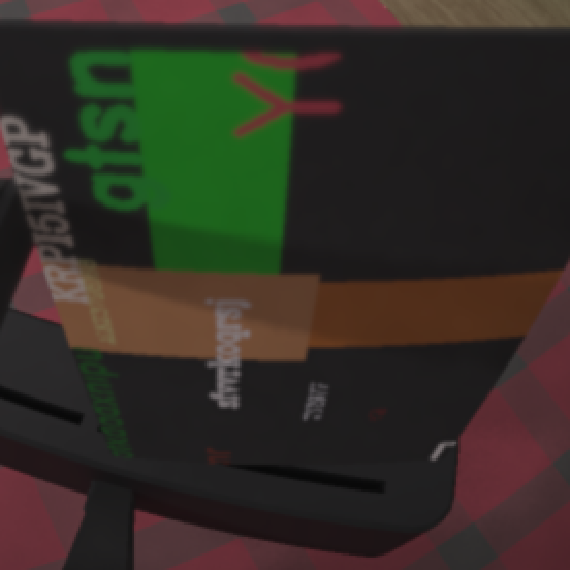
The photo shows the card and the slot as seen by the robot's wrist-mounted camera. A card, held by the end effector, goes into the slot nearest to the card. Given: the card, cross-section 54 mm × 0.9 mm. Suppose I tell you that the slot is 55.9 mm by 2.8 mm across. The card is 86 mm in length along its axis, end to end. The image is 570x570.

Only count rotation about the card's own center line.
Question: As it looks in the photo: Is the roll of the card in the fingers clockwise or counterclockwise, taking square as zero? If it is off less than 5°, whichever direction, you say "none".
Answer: none

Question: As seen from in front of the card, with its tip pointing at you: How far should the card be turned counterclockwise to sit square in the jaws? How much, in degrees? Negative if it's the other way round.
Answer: -3

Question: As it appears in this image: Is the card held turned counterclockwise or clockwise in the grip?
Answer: clockwise

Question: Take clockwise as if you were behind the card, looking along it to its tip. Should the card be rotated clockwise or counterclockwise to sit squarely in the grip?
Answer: counterclockwise
